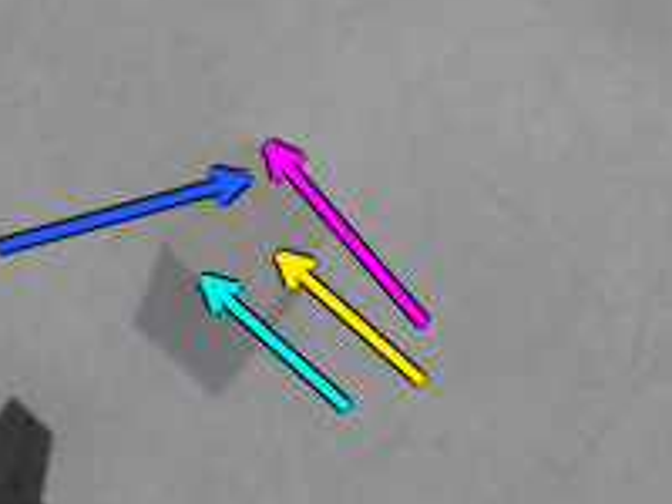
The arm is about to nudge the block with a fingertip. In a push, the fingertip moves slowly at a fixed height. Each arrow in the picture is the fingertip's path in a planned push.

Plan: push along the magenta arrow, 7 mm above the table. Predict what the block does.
It slides, and turns counterclockwise by about 55° (seen from above).
